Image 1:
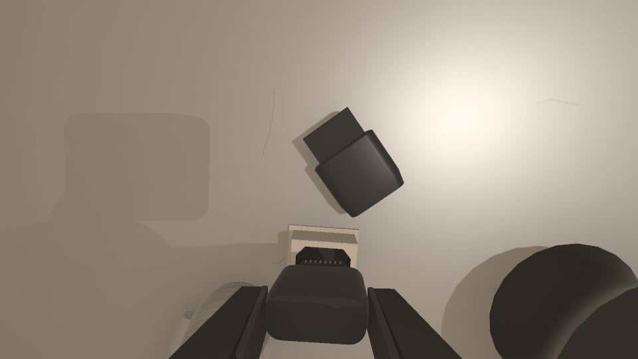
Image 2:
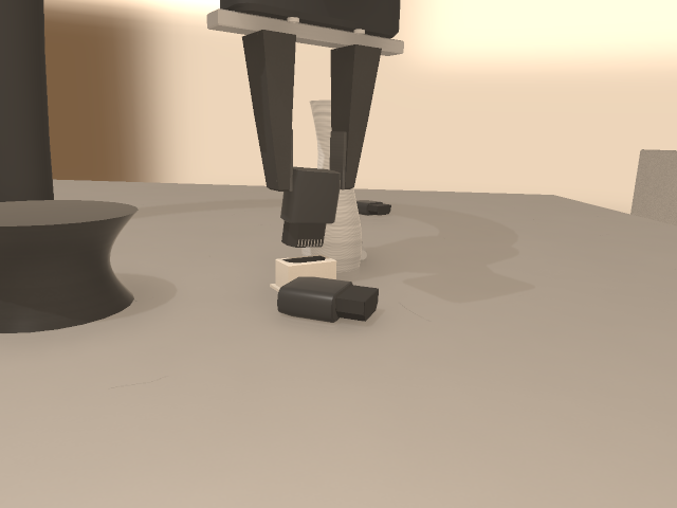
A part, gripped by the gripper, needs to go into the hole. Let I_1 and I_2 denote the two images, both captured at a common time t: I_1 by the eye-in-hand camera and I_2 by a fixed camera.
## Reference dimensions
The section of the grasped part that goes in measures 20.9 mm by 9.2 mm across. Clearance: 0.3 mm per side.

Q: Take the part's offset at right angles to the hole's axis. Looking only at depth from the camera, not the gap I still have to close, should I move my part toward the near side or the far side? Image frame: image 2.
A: Toward the near side.

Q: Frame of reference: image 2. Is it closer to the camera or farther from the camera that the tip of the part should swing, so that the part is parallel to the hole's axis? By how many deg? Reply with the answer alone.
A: Closer, 4°

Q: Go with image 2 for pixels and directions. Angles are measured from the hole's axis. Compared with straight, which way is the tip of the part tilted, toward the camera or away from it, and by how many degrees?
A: Away from the camera, 4°

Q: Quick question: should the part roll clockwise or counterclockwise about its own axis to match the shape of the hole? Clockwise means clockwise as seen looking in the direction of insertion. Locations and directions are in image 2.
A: Clockwise

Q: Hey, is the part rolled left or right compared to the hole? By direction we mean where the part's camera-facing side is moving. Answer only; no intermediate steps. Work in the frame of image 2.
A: Right
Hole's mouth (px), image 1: (323, 259)
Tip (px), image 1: (323, 272)
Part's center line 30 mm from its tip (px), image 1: (316, 307)
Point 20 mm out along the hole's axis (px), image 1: (324, 283)
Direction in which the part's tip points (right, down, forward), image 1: [0.09, -0.02, 1.00]
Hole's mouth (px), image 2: (306, 259)
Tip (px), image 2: (304, 244)
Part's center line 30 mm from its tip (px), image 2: (313, 184)
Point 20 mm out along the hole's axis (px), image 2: (306, 219)
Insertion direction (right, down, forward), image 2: [-0.03, 0.98, 0.22]
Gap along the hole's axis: 7.1 mm
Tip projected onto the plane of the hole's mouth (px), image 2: (304, 258)
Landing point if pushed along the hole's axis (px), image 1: (322, 264)

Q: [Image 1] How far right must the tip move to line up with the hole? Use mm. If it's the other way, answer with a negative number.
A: 0.2
